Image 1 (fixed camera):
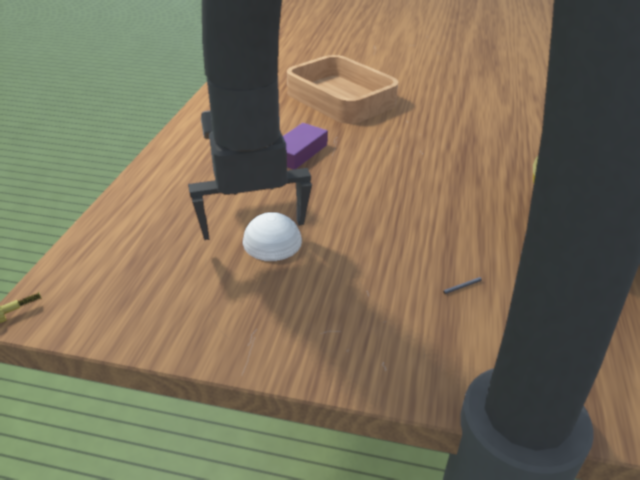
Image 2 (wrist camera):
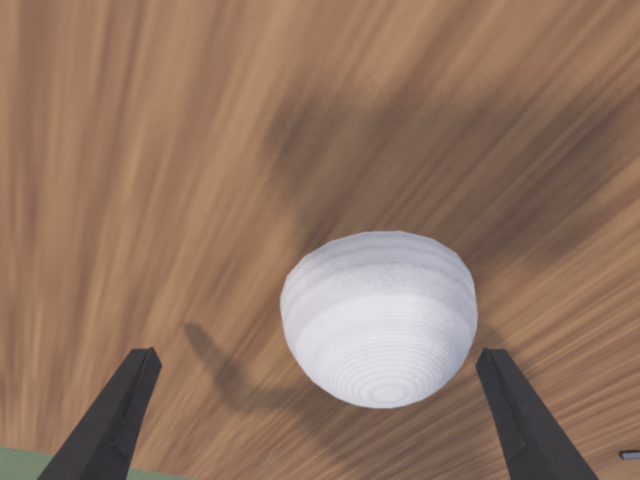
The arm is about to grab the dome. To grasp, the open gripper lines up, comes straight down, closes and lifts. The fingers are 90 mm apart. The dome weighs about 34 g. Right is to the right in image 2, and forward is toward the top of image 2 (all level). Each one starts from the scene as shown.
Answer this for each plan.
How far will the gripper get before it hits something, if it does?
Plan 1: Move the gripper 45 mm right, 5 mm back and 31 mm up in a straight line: All the way
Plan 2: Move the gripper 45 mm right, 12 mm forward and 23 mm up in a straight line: All the way
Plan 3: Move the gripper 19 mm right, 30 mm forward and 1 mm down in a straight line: All the way
